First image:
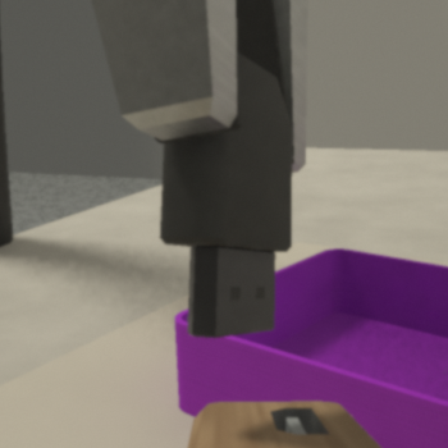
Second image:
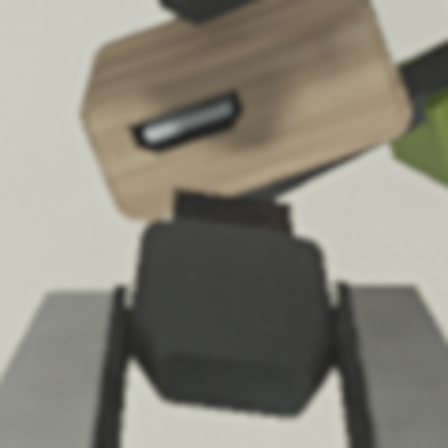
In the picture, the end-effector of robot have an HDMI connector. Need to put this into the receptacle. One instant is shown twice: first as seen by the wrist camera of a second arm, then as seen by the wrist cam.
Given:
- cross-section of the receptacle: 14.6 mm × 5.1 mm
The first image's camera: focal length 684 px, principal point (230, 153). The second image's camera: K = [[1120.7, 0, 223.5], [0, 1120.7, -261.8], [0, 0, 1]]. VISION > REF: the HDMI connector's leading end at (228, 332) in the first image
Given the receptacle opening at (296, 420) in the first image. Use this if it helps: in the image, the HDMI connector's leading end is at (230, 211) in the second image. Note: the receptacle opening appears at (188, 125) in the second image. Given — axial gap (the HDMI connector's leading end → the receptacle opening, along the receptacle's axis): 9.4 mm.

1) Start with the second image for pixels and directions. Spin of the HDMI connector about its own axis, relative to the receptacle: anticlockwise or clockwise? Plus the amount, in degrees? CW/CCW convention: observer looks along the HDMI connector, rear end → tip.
Clockwise, 28°

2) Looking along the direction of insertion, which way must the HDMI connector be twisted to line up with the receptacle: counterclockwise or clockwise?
counterclockwise

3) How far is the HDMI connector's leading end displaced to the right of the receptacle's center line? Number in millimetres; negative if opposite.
5.3

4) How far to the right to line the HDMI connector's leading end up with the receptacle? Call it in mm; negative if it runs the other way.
-5.3

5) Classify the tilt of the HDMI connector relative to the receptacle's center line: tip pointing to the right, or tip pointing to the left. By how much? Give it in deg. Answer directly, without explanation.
0°

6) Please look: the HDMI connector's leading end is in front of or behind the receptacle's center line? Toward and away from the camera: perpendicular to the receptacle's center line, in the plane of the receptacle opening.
Behind

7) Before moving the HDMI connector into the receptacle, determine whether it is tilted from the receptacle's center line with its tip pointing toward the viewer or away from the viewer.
Away

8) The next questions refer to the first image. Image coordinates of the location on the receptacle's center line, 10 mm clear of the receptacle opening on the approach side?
(294, 325)

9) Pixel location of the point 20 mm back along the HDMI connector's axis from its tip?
(233, 149)

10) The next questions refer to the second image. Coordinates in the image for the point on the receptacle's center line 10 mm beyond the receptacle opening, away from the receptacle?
(186, 167)

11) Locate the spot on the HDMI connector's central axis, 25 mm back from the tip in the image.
(232, 352)

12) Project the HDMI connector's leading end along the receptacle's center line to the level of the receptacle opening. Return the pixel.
(229, 169)

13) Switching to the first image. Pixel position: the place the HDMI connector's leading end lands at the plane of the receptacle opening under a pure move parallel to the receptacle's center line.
(229, 425)
